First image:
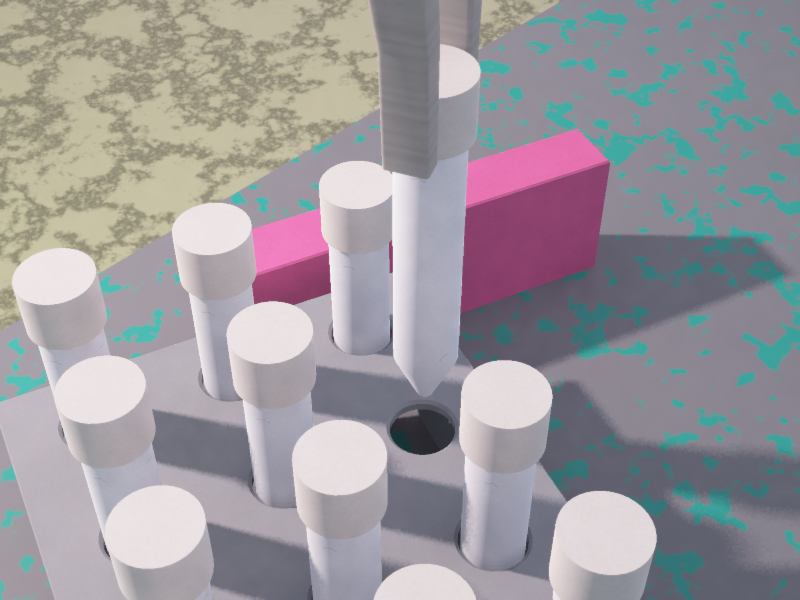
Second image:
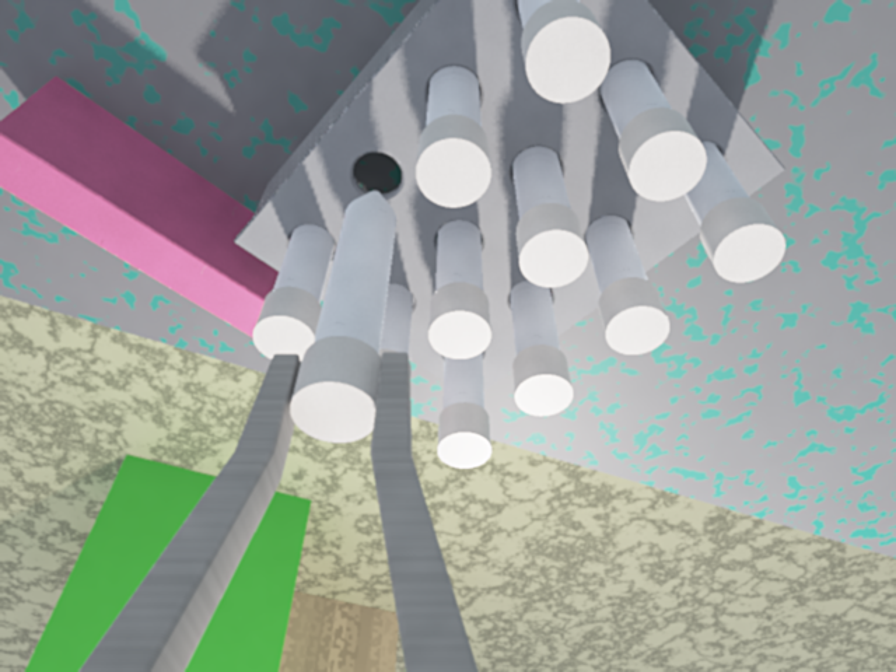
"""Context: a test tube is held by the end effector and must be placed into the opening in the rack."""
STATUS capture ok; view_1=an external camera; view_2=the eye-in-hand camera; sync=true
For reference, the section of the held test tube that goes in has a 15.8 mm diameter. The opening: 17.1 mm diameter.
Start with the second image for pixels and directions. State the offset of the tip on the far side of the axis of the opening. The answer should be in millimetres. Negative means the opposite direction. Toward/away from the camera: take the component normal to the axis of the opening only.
-1
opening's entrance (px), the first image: x=422, y=426
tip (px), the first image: x=424, y=390
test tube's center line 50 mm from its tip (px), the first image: x=428, y=242
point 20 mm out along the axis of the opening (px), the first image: x=423, y=375
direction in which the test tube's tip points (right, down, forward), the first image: [0.00, 0.71, 0.70]
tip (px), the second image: x=375, y=196
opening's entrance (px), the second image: x=377, y=176
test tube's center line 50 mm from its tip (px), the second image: x=357, y=289
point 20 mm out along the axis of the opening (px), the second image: x=371, y=206
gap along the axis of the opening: 15 mm
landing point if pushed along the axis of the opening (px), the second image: x=379, y=174
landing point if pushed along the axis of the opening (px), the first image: x=424, y=429
